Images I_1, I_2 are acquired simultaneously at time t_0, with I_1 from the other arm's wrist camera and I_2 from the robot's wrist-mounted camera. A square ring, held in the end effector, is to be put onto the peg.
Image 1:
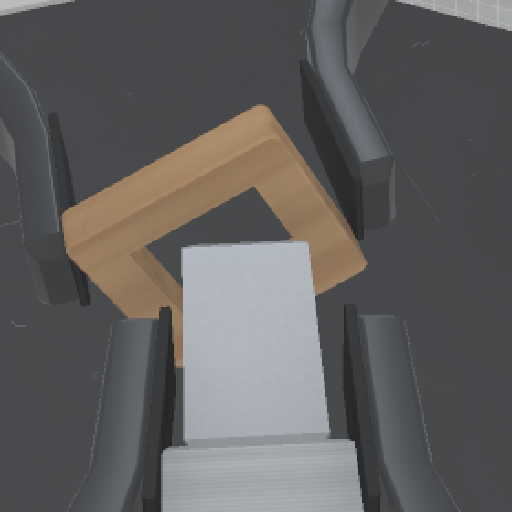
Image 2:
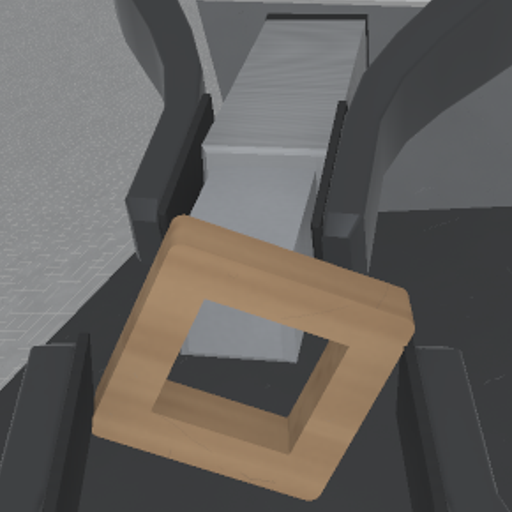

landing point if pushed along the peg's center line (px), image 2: (253, 328)

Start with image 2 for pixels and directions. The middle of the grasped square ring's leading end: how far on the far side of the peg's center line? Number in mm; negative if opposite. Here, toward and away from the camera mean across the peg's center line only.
0.7

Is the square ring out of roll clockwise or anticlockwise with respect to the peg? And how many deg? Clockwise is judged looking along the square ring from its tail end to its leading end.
clockwise, 26 degrees

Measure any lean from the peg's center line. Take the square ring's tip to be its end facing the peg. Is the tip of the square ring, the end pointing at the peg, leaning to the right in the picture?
No

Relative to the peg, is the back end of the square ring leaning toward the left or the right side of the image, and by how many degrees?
Toward the right side, 12 degrees
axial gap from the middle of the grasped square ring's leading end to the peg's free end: 2.7 mm
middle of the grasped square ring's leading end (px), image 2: (248, 344)
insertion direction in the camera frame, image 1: [0.05, 0.63, -0.78]

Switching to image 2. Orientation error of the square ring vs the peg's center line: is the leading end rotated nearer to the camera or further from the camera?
nearer

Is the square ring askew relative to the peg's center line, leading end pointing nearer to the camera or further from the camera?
nearer
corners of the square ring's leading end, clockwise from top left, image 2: (176, 209), (412, 289), (312, 465), (92, 396)
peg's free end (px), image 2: (232, 313)
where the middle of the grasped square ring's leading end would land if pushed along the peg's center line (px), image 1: (224, 282)
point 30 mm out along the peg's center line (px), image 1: (232, 63)

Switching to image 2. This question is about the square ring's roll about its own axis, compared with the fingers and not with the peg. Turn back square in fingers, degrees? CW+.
-22°

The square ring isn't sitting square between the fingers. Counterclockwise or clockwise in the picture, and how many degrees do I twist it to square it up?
Counterclockwise, 22°
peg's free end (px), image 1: (244, 272)
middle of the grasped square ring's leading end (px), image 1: (223, 260)

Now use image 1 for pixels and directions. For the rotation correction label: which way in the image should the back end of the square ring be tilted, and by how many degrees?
Right, 10°

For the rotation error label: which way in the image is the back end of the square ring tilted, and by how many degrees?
Left, 10°
